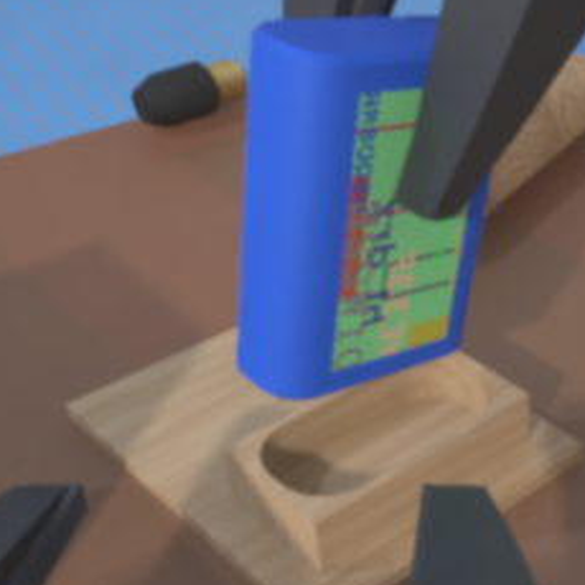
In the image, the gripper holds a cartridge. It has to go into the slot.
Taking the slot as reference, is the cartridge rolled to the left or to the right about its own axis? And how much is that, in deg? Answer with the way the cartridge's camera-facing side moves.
0 deg
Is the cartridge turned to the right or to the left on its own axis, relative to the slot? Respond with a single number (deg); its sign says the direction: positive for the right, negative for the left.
0
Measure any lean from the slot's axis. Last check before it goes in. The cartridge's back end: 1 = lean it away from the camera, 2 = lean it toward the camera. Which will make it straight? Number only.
2
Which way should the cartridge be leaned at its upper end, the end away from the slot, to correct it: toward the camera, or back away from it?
Toward the camera
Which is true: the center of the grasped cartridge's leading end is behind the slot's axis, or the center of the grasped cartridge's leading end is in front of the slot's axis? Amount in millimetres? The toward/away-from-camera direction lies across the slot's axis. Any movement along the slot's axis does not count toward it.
in front, 4.6 mm
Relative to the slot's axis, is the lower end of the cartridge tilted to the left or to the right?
left
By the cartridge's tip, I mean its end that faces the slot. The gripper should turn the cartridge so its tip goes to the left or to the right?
So the tip goes to the right.
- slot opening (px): (381, 420)
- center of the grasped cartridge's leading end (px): (354, 355)
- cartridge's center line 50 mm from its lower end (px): (388, 67)
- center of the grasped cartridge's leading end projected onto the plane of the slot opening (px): (362, 437)
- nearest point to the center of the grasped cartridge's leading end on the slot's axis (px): (375, 339)
